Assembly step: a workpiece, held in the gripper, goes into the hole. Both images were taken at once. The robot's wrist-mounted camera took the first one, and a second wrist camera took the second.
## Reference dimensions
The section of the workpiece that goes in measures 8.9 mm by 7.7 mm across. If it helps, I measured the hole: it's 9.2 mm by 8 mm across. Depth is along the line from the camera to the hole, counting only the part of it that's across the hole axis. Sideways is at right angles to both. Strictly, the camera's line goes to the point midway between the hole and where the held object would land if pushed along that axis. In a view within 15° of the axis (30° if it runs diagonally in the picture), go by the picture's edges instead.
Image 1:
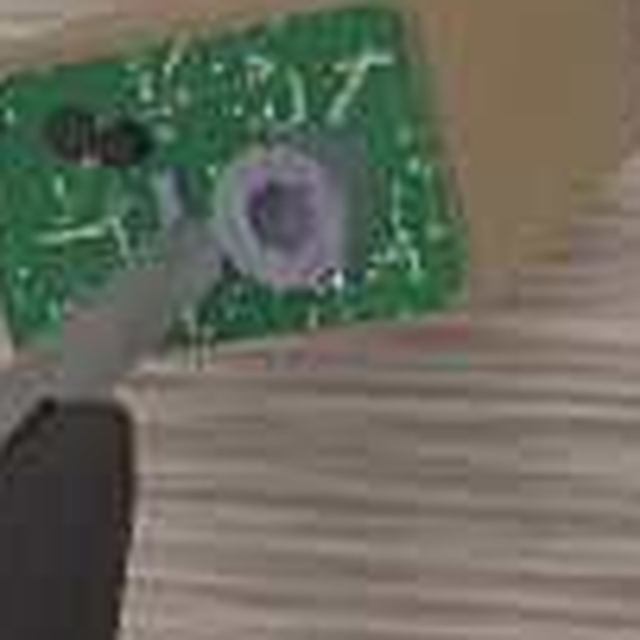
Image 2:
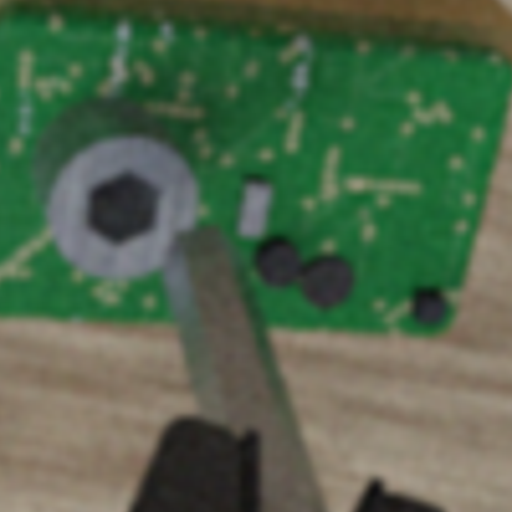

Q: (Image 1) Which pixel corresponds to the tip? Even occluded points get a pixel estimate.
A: (189, 250)
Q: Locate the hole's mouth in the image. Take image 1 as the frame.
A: (278, 218)
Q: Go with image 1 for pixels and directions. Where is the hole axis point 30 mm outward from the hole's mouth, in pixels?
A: (163, 295)
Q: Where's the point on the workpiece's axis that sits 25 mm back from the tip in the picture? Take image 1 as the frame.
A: (113, 325)
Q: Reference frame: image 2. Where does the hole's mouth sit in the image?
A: (124, 210)
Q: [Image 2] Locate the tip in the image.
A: (201, 258)
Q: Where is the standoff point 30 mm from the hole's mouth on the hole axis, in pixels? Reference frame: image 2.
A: (185, 340)
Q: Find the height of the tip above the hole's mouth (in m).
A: 0.0108
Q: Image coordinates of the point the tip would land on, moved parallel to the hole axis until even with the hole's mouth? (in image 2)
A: (178, 215)
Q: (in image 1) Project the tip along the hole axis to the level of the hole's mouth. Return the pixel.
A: (229, 224)
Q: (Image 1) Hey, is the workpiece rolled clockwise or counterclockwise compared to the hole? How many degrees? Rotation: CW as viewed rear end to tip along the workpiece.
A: 13° clockwise
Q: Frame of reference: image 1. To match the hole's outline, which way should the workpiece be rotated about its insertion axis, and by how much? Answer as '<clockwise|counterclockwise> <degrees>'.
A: counterclockwise 13
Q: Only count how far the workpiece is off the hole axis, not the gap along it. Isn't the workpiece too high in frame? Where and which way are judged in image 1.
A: No
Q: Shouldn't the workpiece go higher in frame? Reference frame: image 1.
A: Yes
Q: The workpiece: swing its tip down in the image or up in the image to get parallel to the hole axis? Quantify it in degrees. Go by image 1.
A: 1° down
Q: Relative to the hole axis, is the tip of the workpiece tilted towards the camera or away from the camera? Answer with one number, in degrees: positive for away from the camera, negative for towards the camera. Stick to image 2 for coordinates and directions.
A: 6
